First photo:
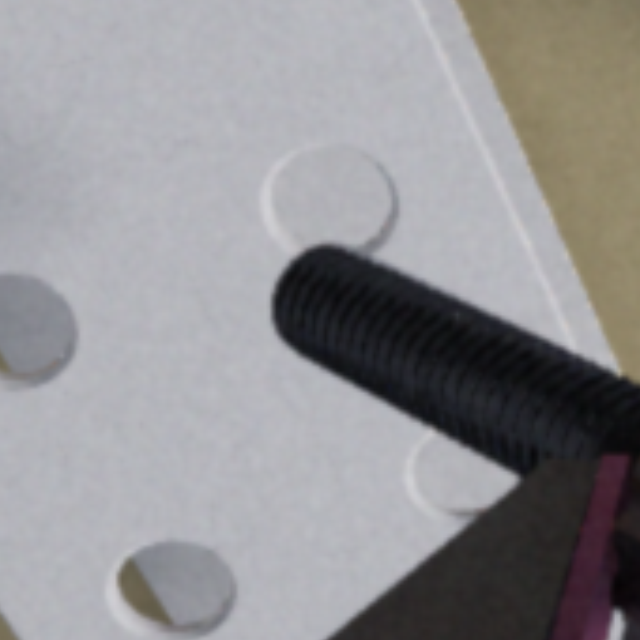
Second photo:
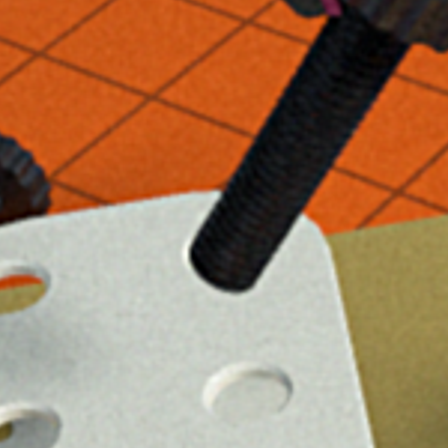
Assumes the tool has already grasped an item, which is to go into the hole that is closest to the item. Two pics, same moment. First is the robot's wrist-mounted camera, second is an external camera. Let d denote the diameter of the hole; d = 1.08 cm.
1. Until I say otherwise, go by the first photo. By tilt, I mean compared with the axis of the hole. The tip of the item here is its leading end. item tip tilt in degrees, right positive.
-33
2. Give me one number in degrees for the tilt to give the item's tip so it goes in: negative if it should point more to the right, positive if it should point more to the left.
-33°
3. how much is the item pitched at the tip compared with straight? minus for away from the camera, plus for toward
-8°
